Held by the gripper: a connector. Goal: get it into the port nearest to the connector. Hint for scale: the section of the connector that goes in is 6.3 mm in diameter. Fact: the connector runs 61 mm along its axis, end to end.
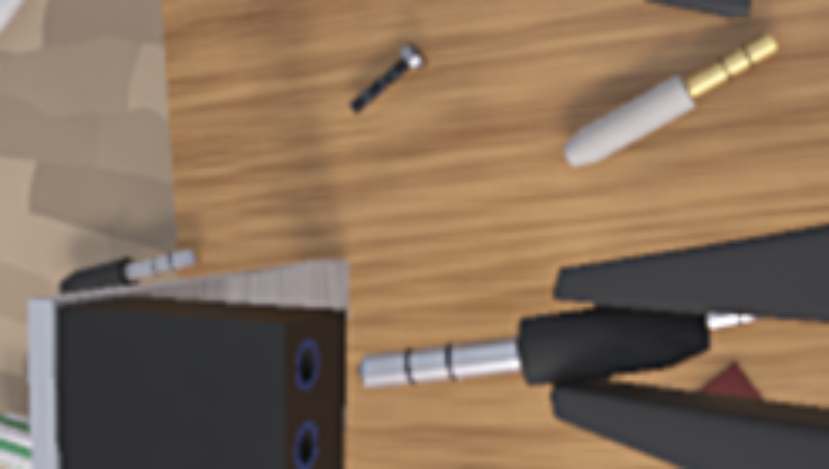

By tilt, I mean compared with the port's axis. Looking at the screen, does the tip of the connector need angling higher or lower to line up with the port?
Higher
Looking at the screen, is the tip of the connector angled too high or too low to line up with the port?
Too low
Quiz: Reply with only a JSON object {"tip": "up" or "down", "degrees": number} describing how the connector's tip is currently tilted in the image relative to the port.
{"tip": "down", "degrees": 10}
